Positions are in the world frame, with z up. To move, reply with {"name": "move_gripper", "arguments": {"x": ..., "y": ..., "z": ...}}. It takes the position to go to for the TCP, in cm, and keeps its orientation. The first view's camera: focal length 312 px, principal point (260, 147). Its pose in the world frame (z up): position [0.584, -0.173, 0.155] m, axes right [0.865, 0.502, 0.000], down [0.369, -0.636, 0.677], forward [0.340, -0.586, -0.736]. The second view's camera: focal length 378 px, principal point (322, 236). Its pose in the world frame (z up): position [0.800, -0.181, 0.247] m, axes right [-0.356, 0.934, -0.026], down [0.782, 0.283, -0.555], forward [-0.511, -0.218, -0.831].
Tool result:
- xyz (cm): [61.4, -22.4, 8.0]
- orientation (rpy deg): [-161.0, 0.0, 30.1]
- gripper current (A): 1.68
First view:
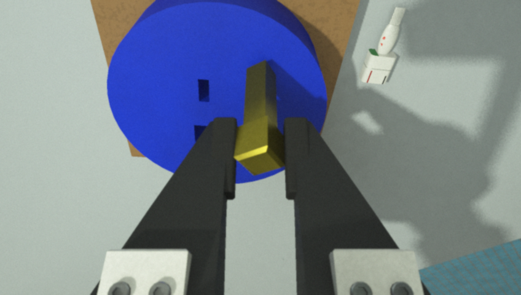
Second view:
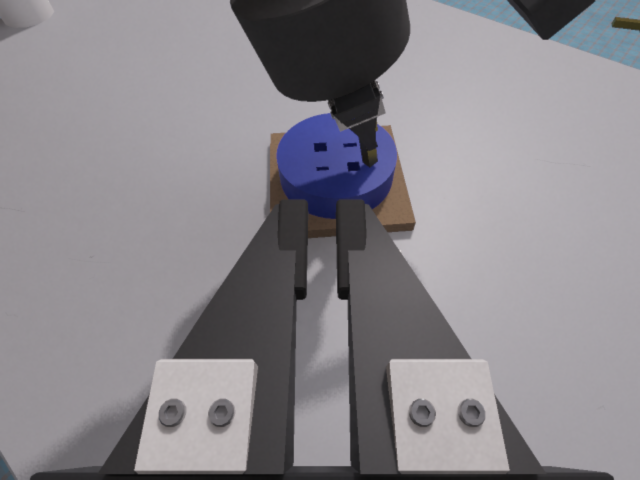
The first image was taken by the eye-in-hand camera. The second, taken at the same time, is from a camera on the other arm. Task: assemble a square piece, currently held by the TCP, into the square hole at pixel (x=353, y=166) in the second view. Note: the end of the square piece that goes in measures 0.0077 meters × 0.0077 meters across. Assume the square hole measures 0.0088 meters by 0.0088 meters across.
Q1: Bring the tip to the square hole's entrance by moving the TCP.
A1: {"name": "move_gripper", "arguments": {"x": 61.9, "y": -23.4, "z": 7.8}}
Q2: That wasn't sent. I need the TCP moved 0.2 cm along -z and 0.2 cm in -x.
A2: {"name": "move_gripper", "arguments": {"x": 61.2, "y": -22.4, "z": 7.8}}
